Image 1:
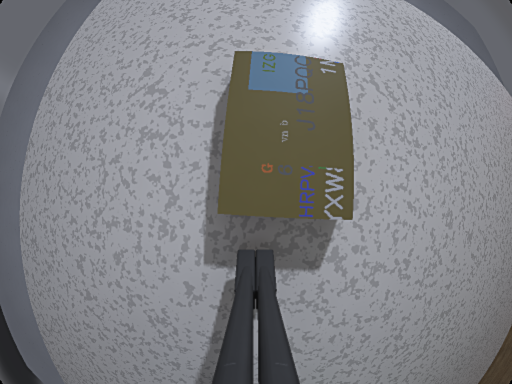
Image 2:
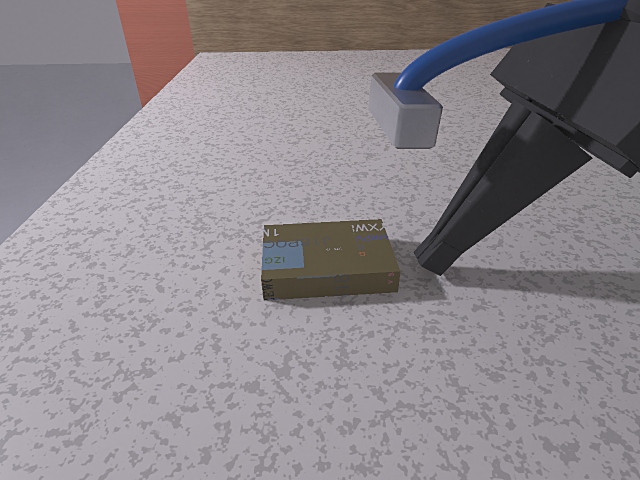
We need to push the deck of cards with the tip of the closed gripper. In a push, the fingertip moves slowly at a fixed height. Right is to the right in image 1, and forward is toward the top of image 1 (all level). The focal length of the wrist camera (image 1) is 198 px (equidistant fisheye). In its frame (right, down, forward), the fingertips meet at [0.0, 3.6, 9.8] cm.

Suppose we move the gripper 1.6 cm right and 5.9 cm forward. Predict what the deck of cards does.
It slides along with almost no turn.
